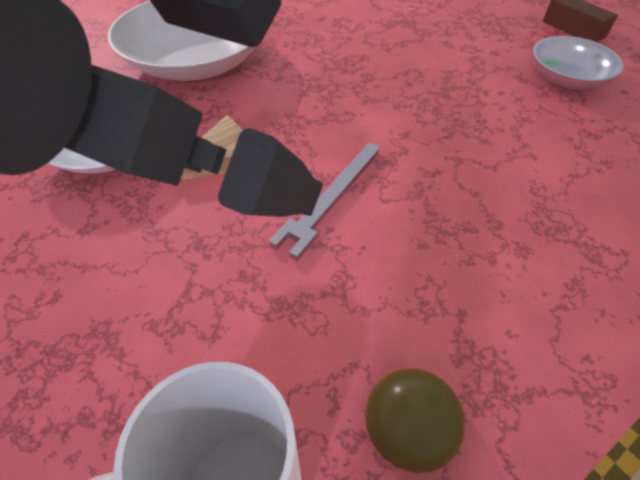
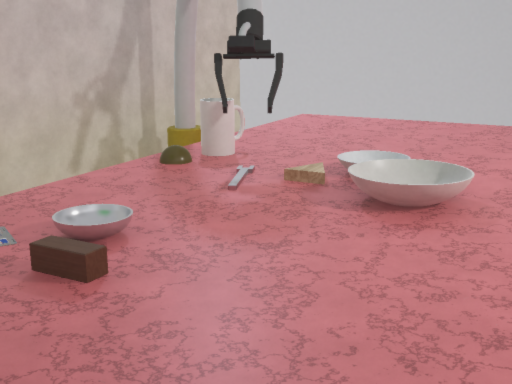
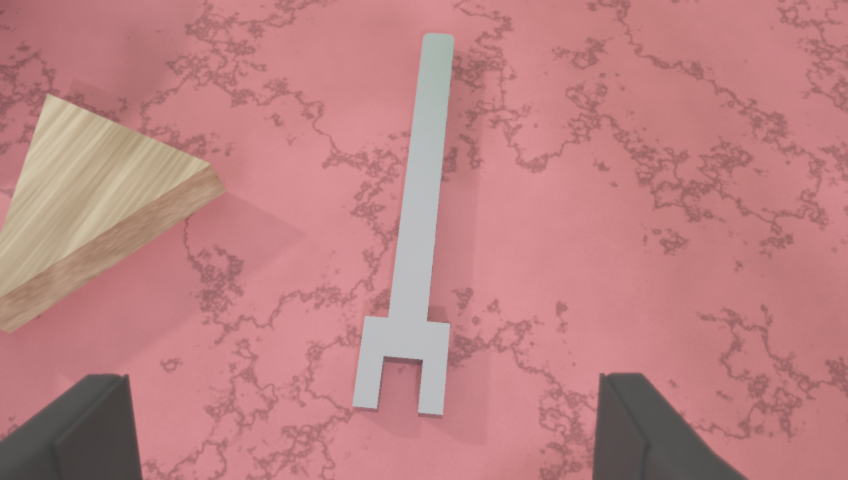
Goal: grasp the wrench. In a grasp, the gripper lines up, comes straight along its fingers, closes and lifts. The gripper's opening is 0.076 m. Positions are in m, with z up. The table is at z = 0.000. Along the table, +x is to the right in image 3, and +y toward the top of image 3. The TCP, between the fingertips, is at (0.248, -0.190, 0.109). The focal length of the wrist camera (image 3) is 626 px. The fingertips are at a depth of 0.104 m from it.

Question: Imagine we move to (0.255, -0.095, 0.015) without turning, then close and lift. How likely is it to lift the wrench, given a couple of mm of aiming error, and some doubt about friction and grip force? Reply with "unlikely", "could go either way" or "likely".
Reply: could go either way
